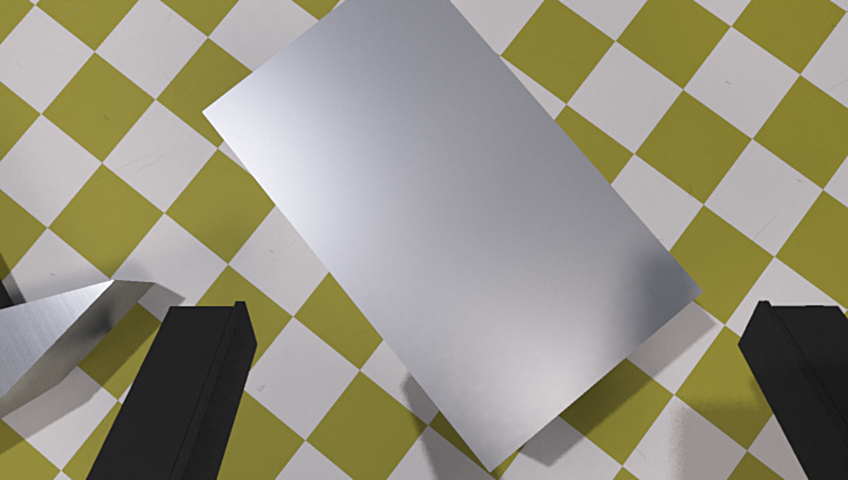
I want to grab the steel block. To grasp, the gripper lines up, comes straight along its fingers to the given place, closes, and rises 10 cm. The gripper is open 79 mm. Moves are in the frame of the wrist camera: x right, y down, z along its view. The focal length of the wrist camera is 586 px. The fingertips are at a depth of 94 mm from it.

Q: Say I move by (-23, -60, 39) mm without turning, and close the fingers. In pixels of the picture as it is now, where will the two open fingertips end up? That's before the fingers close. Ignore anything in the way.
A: (199, 36) and (547, 32)

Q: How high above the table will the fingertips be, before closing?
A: 39 mm

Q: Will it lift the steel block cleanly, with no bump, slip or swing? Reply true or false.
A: false

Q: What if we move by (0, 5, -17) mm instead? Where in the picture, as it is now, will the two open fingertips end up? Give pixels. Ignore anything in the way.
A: (215, 380) and (816, 381)

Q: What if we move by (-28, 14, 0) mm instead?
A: (79, 408) and (570, 409)

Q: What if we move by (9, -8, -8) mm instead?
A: (295, 278) and (838, 277)
